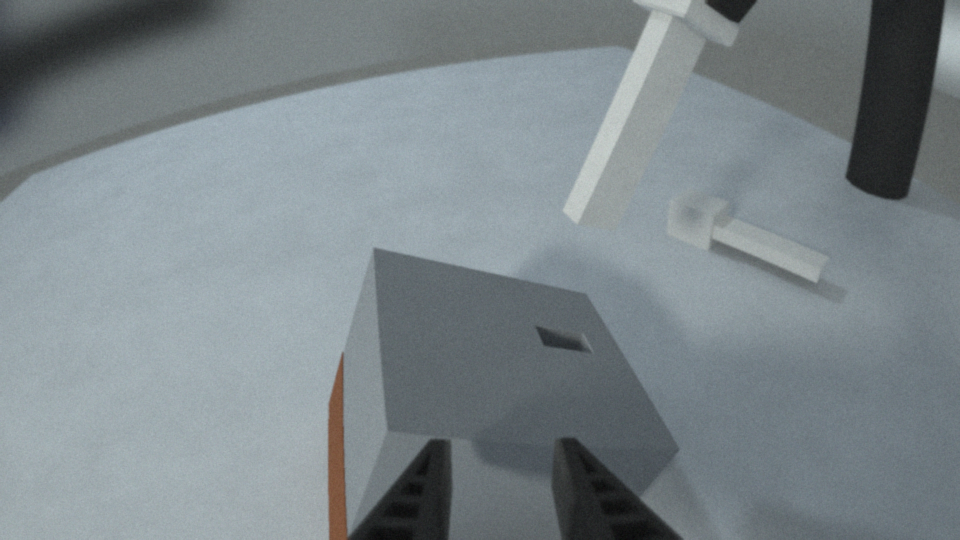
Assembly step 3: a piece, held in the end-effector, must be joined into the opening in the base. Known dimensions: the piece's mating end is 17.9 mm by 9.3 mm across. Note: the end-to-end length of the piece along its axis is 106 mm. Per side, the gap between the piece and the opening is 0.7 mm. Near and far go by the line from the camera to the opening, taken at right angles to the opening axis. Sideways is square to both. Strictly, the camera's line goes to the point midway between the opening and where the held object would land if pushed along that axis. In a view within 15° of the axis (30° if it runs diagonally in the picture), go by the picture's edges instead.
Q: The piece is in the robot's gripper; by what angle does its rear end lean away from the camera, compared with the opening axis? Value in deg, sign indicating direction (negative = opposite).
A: 0
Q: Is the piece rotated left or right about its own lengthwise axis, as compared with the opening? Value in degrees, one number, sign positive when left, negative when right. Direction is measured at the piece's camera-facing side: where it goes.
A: -14
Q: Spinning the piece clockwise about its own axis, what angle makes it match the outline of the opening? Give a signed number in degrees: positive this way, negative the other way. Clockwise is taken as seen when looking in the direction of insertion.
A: +14
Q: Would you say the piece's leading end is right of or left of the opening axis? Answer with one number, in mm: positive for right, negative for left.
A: -11
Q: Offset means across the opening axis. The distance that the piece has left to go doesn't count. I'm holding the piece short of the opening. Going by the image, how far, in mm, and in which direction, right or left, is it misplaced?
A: 11 mm, left
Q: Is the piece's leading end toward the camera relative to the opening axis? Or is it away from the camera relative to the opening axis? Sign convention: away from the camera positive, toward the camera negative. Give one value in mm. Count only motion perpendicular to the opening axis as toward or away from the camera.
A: +17
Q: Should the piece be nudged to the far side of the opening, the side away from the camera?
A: No
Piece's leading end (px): [589, 221]
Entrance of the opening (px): [564, 339]
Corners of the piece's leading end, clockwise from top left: [562, 210], [599, 217], [614, 231], [577, 224]
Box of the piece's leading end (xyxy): [562, 210, 614, 231]
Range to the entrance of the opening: 18.1 cm
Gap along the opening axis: 36 mm
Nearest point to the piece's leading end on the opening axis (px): [612, 250]
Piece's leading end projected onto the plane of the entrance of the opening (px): [547, 305]
